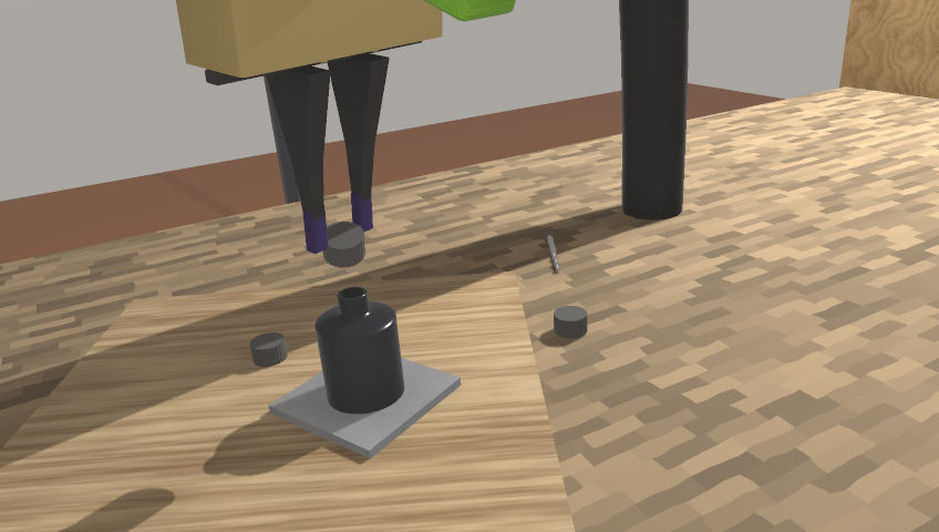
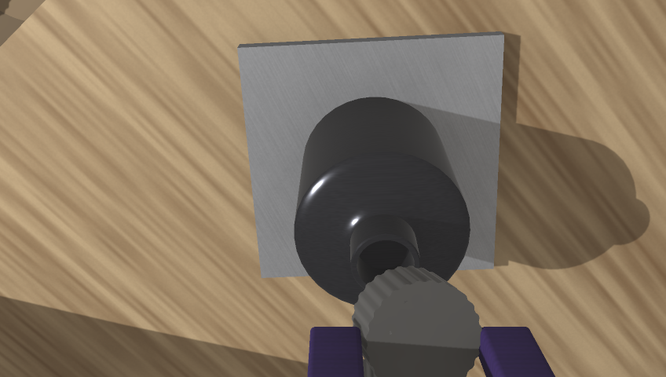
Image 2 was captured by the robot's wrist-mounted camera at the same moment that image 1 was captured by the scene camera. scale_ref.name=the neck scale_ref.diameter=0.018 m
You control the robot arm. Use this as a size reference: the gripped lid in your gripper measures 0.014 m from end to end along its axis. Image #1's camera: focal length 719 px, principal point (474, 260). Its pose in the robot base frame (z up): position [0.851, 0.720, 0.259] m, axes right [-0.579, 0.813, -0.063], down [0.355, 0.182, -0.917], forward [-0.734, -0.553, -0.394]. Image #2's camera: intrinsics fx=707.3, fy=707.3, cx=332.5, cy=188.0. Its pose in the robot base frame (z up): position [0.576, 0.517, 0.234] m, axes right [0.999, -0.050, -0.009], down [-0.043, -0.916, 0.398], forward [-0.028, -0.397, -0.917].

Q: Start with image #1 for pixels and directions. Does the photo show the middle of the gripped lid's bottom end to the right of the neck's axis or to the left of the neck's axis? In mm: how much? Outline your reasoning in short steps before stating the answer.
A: Leading end at (344, 253), neck at (351, 292)
Gap along the axis ≈ 27.0 mm
Pushed straight on, it lands at (350, 295)
Its miss has a component of 1.8 px to the left
Scale that way ≈ 1.7 px/mm
Offset = 1.8 / 1.7 = 1.1 mm
=> left, 1.1 mm

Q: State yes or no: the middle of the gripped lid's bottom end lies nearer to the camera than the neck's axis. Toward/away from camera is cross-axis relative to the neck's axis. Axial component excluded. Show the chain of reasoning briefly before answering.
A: Image #1: leading end at (344, 253), neck at (351, 292)
Image #2: leading end at (405, 320), neck at (385, 265)
Let g be the gap along the axis, d the offset away from image #1's camera, and s the offset to the right in image #1
s ≈ -1.0 mm
In image #1 it looks 23.2 mm out along the axis: 0.91 g + 0.42 d = 23.2
In image #2 it looks 2.9 mm across the axis (right is positive): -0.73 d - 0.68 s = 2.9
Solving: g = 26.9 mm, d = -3.0 mm
=> yes

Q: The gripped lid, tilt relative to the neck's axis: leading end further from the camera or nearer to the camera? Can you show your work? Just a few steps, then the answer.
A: If it were straight, the gripped lid would be seen about 68° from end-on
It's seen about 48° from end-on
Its tail end leans 68 - 48 = 20° nearer to the camera, so its leading end points further from the camera
=> further
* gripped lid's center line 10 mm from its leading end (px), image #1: (343, 240)
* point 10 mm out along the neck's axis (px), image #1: (349, 277)
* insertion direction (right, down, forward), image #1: [0.06, 0.92, 0.39]
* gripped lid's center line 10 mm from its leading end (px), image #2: (418, 333)
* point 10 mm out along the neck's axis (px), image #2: (388, 286)
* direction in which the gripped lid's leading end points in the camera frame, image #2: [-0.18, -0.10, 0.98]
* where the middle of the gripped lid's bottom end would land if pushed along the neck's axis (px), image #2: (396, 260)

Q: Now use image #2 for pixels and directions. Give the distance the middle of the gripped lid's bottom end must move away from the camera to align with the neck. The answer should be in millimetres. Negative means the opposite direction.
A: +1.3

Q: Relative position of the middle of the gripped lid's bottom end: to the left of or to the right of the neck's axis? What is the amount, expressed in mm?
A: right, 2.9 mm

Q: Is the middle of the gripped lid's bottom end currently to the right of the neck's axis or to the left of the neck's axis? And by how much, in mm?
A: right, 2.9 mm

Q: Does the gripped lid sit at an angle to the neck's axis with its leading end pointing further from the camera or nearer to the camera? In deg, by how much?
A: further, 16°

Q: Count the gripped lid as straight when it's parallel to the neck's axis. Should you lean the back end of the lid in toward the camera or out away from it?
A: away
